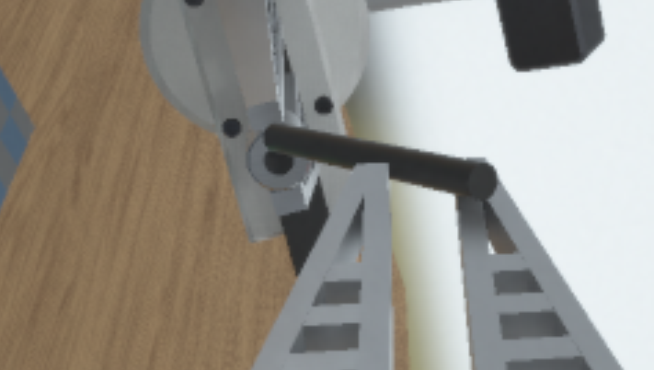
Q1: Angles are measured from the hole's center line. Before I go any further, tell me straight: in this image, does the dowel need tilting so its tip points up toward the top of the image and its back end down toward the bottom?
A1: Yes
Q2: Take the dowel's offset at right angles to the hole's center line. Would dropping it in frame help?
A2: Yes
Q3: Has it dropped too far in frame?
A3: No
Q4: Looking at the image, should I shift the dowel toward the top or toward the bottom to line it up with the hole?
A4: Shift it toward the bottom of the image.
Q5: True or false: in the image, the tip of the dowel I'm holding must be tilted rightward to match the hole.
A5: True
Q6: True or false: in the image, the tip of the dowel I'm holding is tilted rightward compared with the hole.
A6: False
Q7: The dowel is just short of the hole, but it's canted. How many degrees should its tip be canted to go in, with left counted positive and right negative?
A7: -27°
